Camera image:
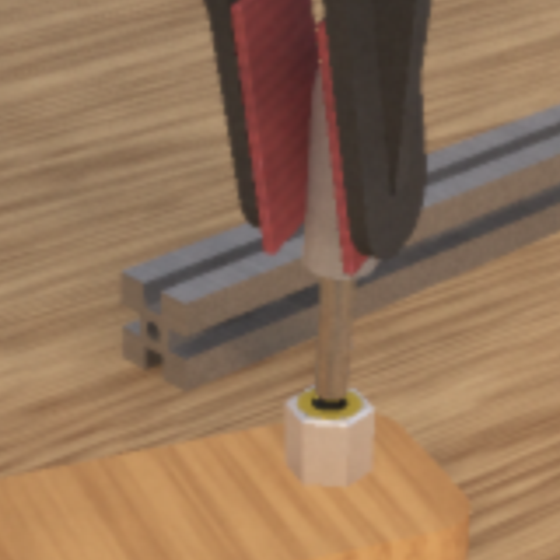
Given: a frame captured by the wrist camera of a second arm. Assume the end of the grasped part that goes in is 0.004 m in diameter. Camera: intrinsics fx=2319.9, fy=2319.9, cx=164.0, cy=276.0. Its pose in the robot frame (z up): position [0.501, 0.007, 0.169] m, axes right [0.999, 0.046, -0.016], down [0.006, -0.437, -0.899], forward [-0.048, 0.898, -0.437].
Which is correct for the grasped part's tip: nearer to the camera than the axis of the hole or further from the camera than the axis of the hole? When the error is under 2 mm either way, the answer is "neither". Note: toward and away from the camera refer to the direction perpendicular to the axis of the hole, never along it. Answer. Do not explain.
nearer
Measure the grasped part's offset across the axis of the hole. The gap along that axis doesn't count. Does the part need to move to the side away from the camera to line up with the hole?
Yes
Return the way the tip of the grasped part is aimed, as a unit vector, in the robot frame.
[-0.04, 0.06, -1.00]
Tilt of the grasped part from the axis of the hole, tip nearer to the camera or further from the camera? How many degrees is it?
3 degrees further
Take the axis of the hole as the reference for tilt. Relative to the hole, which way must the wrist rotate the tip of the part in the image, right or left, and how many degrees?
Right, 2 degrees
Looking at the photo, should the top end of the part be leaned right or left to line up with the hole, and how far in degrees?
Left, 2°
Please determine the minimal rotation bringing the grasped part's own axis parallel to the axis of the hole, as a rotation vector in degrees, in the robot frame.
[-3, -2, 0]
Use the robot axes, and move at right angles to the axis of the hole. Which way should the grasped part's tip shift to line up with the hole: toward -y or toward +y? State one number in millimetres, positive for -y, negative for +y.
-2.8
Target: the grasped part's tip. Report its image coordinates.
(330, 395)
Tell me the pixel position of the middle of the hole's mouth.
(329, 403)
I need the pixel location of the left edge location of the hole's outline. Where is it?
(311, 402)
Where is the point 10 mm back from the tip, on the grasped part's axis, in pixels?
(335, 321)
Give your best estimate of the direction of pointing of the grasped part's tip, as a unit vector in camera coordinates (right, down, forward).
[-0.02, 0.87, 0.49]
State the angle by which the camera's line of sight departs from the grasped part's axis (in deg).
58
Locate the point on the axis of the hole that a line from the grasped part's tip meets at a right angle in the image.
(330, 383)
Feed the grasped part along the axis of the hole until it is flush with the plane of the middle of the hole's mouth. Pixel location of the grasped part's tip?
(330, 414)
